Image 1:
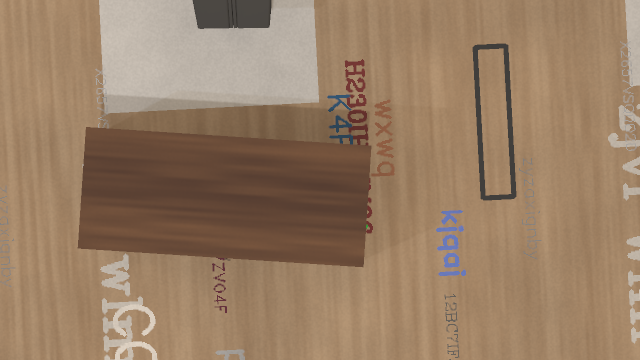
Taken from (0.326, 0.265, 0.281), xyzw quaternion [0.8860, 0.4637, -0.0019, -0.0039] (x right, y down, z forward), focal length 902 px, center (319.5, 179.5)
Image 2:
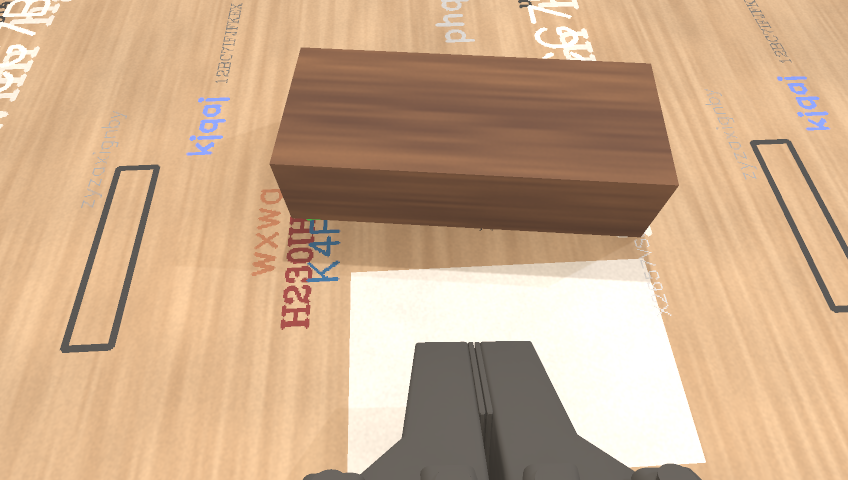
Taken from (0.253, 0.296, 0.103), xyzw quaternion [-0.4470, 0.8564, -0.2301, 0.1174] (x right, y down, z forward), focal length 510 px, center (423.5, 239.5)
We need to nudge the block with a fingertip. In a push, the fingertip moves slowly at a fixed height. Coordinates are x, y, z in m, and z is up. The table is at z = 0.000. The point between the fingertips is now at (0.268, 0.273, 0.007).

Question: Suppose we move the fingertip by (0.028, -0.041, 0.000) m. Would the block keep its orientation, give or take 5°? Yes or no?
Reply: No

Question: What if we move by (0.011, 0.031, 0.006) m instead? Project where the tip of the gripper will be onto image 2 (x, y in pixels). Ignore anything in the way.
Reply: (292, 416)
